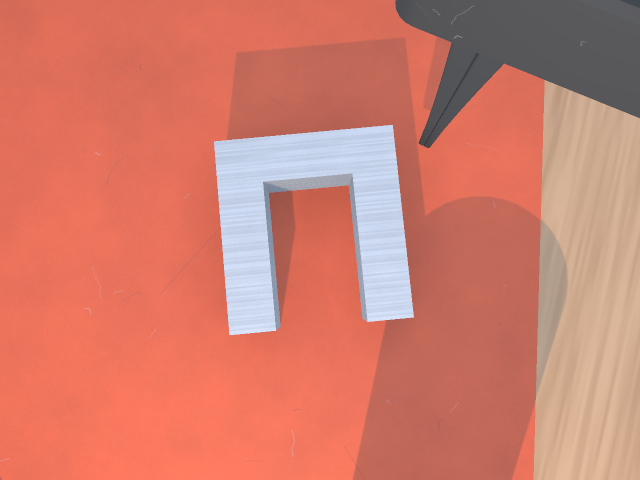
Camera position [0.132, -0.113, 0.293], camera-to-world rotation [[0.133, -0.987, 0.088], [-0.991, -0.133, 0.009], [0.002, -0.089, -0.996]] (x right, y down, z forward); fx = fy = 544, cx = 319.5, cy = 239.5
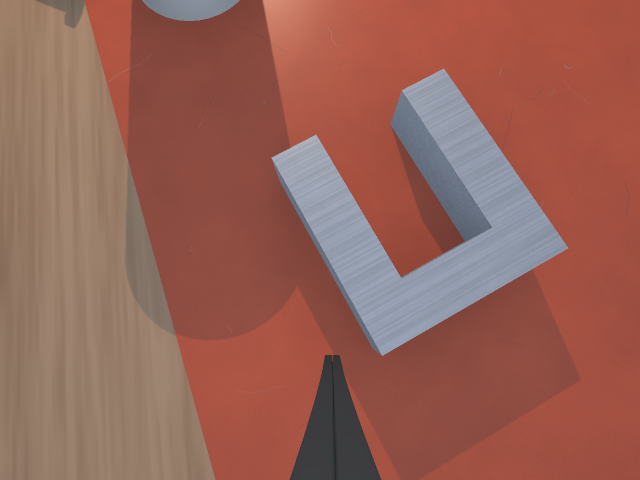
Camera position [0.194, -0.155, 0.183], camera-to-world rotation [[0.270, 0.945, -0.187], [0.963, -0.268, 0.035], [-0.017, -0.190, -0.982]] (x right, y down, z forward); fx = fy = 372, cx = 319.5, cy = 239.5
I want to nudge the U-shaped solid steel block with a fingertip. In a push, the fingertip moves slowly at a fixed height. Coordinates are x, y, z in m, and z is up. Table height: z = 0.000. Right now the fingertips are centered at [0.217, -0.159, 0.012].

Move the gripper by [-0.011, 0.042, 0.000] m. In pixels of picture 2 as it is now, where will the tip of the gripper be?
[415, 313]

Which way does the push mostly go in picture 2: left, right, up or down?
right

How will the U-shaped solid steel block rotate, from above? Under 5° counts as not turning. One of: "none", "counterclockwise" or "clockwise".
counterclockwise
